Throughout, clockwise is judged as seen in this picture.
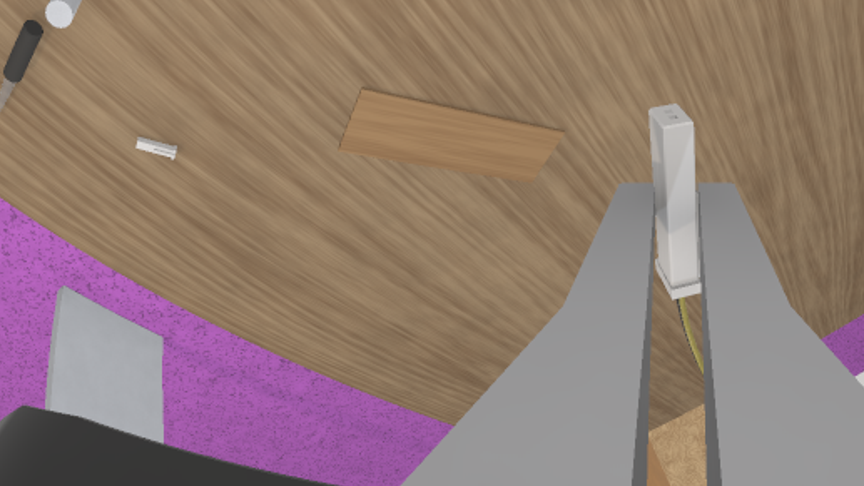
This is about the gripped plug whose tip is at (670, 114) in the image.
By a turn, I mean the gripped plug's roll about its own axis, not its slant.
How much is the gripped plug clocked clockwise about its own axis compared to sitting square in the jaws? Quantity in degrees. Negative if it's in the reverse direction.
-18.9
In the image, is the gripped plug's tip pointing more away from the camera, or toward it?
toward
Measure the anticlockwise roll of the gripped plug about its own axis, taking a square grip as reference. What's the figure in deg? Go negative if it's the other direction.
18.9
